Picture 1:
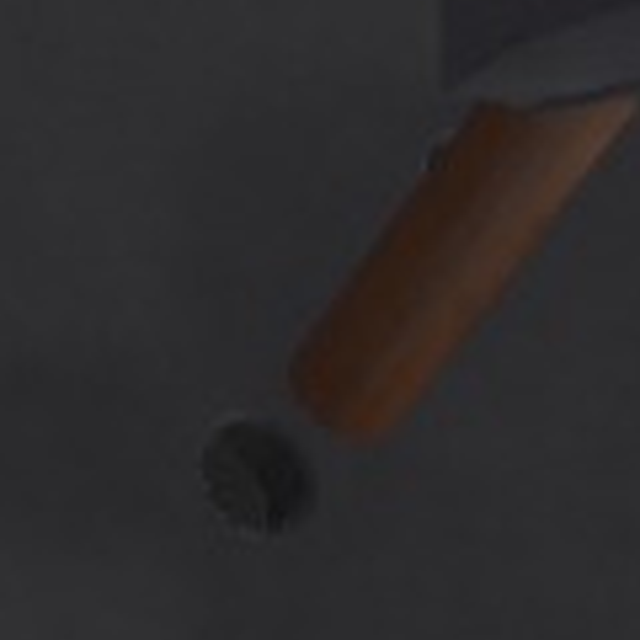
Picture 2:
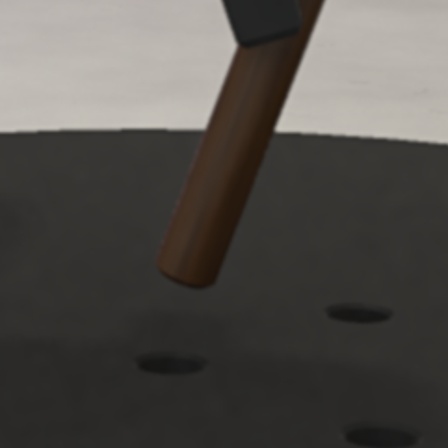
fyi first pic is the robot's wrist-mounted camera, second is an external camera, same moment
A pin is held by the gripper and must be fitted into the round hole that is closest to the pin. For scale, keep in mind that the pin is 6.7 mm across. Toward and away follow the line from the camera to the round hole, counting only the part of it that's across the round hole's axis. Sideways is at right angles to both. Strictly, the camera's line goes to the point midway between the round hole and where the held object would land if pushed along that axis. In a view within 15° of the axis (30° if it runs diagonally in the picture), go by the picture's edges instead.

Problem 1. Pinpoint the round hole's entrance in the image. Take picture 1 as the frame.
(258, 473)

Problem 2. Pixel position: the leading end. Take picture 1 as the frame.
(334, 400)

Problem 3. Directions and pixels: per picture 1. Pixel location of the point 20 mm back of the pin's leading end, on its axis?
(515, 158)

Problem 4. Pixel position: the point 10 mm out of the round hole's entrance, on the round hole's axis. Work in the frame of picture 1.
(346, 413)

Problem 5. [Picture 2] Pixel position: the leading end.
(183, 278)

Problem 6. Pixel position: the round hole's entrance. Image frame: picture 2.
(170, 362)

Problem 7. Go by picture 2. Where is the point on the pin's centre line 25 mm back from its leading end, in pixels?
(267, 58)

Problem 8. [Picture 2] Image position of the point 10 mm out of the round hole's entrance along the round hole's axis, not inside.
(172, 270)

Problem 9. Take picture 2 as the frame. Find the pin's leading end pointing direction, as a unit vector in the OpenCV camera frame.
[-0.34, 0.90, 0.27]

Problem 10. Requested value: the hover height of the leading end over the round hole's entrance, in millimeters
9 mm

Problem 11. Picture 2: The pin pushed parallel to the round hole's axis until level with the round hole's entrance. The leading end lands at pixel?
(181, 362)

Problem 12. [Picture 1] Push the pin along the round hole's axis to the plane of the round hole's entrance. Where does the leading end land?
(253, 456)

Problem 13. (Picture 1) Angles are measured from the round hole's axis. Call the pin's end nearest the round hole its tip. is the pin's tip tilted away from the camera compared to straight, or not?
no

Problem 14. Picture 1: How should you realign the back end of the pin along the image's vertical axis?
Tilt it down

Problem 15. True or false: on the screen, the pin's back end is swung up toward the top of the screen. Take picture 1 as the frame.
True

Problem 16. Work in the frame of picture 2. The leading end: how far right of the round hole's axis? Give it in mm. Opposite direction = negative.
1

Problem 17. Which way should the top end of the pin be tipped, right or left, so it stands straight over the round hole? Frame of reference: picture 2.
It should be tipped left.
